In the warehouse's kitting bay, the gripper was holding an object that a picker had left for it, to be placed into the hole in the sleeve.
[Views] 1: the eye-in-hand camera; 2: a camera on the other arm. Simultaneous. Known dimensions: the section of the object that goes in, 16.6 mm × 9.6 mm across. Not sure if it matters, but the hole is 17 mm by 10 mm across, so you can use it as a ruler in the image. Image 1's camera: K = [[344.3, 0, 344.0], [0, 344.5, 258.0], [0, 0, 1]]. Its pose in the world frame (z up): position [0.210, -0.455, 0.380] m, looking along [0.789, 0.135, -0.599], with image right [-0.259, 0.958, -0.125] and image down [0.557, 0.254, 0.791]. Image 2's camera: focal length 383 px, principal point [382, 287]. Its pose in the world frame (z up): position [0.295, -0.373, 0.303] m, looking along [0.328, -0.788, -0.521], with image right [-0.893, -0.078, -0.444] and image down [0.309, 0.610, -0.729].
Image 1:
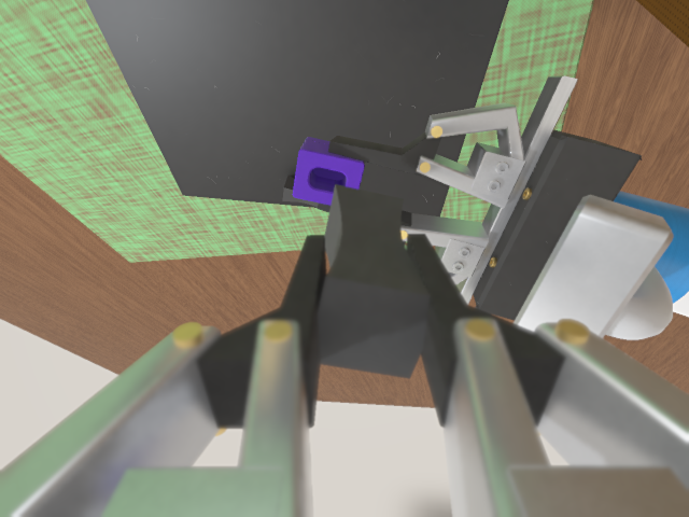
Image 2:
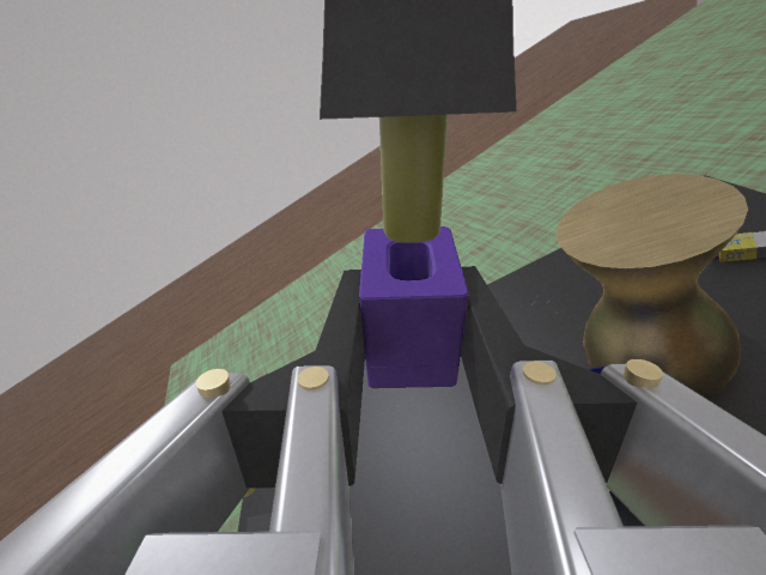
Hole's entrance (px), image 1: [327, 180]
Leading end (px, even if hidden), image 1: [359, 202]
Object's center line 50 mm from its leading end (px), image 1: [365, 262]
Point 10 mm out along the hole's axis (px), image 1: [326, 187]
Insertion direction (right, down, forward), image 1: [0.01, -0.49, 0.87]
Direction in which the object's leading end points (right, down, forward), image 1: [0.01, -0.49, 0.87]
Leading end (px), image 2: [410, 219]
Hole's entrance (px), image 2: [410, 257]
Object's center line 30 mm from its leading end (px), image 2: [412, 14]
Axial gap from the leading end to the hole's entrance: 17.7 mm
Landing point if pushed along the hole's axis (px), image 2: [409, 296]
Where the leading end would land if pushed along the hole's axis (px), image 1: [358, 189]

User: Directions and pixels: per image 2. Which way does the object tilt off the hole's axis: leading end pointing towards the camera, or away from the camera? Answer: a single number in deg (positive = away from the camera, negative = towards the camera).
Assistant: 0.0

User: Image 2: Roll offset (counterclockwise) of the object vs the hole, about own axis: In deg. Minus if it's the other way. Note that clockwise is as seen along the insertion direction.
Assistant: 0.0

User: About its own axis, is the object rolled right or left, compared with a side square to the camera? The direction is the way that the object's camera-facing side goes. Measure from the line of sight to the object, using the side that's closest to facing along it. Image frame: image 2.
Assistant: Right

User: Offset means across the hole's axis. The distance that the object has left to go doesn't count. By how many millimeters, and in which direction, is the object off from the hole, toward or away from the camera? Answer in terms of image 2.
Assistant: 14.8 mm toward the camera

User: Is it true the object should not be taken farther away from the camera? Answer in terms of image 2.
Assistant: No

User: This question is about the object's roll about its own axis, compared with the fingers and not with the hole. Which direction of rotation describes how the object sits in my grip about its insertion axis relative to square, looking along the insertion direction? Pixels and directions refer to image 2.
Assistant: Clockwise

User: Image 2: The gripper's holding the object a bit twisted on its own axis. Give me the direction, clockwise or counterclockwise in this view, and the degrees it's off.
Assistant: Clockwise, 13.4°
